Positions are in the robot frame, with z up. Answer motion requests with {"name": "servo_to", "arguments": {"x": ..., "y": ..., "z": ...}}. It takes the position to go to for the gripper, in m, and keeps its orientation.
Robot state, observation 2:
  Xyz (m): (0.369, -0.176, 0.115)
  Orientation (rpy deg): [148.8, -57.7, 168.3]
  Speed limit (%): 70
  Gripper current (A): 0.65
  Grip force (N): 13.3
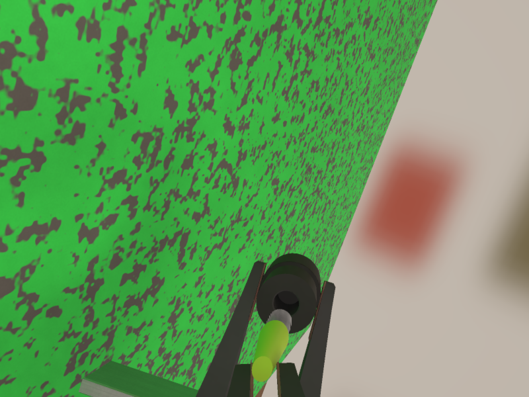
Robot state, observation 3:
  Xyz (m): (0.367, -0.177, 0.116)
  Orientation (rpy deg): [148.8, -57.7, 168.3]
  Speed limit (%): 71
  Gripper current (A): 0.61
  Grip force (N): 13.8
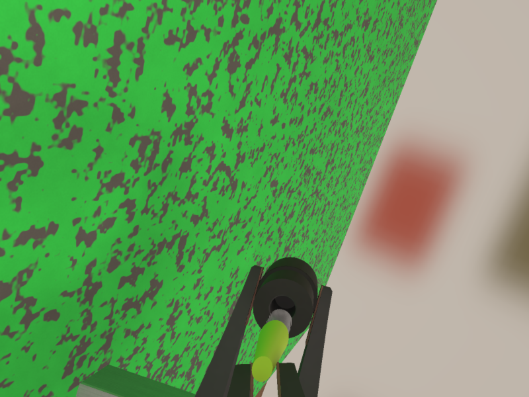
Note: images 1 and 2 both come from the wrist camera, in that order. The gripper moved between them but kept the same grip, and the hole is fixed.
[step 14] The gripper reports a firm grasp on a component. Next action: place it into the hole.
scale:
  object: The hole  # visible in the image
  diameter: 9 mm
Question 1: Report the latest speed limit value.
71%
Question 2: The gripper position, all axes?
(0.367, -0.177, 0.116)
